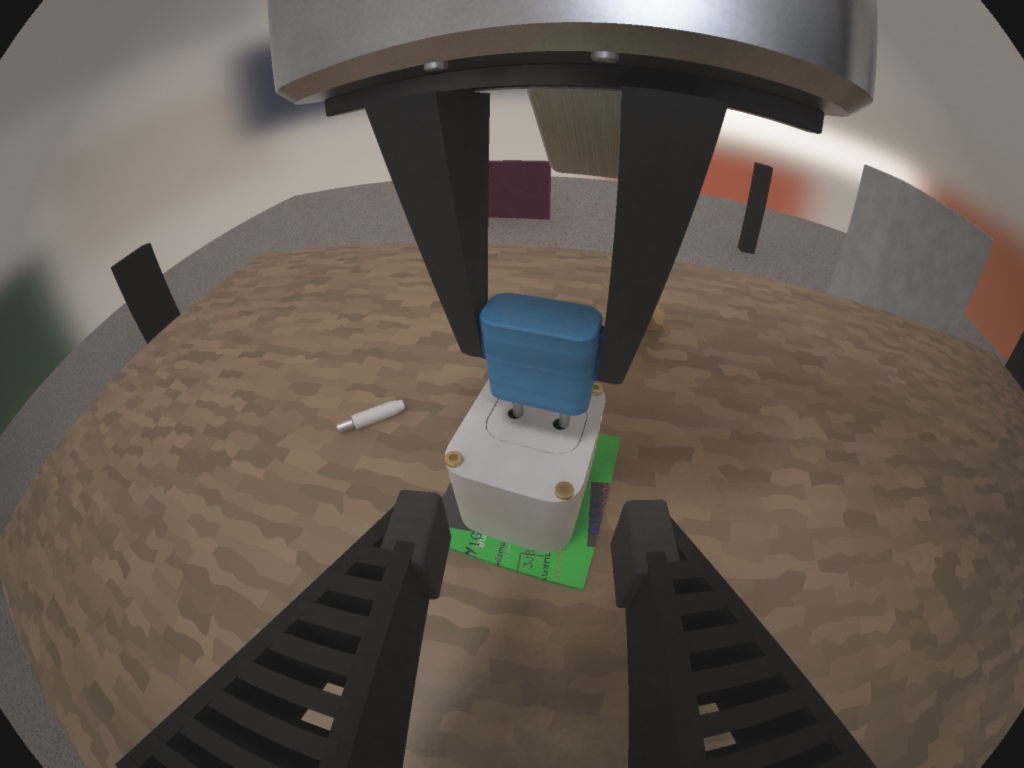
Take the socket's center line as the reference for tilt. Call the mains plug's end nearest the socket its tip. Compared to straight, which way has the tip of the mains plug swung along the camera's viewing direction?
Away from the camera
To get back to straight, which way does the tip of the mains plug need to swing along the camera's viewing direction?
Toward the camera
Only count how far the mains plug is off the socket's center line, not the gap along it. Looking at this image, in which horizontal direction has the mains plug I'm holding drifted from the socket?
To the right.
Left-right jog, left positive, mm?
1.5 mm
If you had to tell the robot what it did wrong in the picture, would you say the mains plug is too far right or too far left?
I'd say it's too far right.
